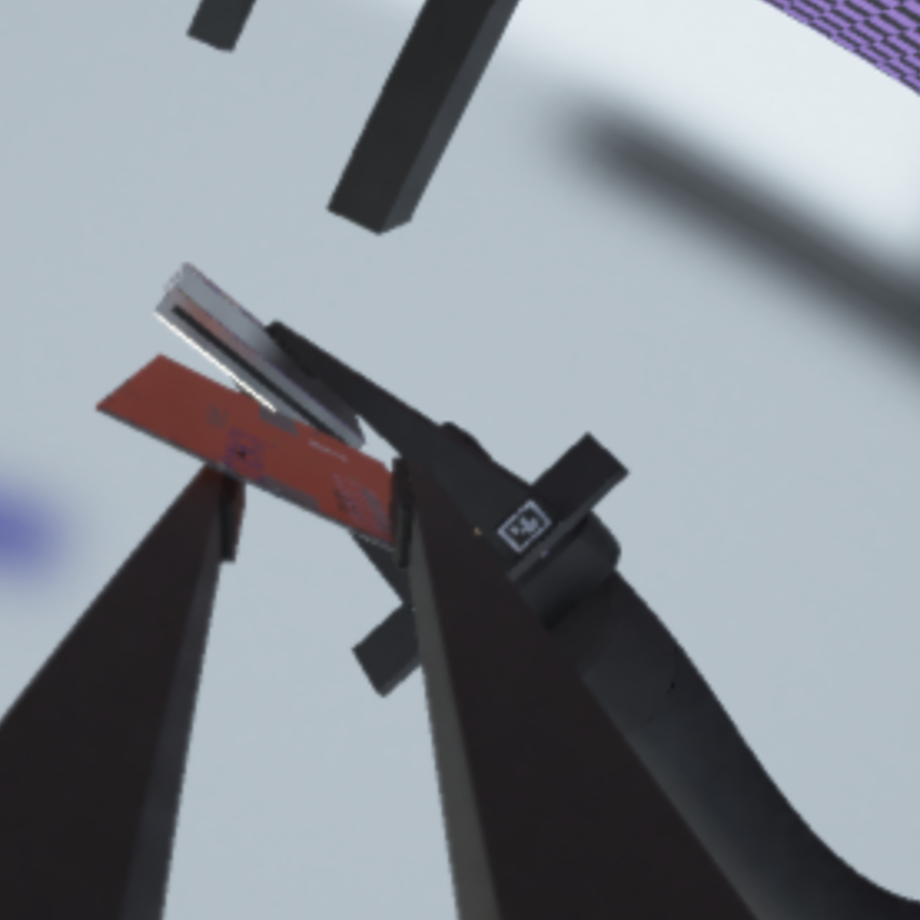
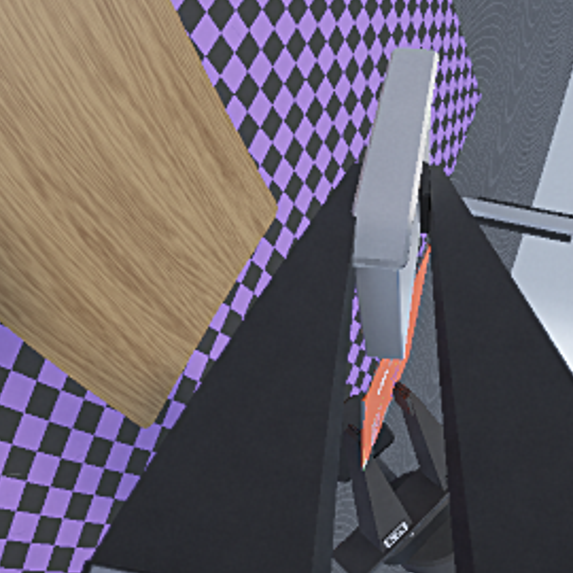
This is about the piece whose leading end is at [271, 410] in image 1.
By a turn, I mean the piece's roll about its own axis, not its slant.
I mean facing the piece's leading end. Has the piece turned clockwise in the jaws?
No
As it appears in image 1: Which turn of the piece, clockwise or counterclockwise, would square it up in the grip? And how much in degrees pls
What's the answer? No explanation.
Counterclockwise, 24 degrees
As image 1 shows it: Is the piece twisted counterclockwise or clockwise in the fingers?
Clockwise
